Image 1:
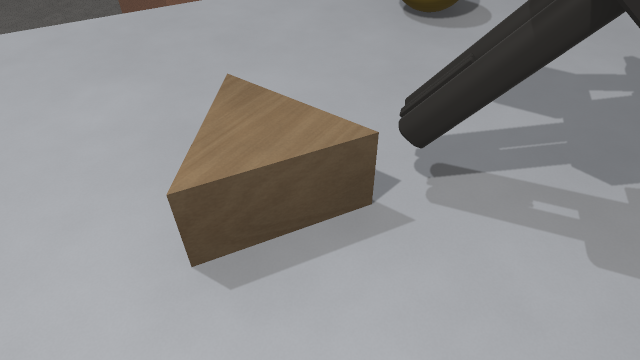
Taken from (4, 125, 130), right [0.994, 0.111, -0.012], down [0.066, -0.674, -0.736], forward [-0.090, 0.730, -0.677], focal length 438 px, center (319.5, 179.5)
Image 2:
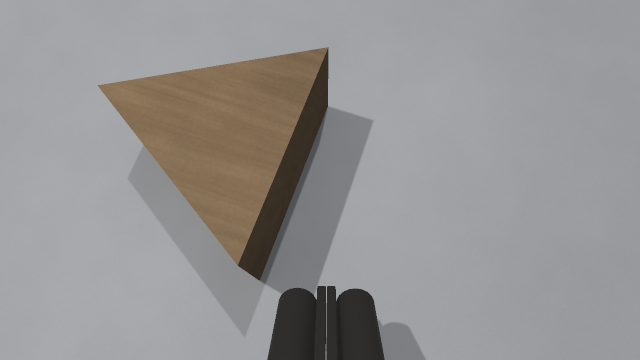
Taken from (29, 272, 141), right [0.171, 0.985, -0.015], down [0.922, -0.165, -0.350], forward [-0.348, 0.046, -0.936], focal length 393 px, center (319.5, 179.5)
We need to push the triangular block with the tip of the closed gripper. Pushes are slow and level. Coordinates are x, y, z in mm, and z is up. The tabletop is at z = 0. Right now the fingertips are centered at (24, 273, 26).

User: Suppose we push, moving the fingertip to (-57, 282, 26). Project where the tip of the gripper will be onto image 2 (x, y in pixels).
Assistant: (312, 64)

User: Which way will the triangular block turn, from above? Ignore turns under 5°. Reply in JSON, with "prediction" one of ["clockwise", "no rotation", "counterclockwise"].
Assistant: {"prediction": "counterclockwise"}
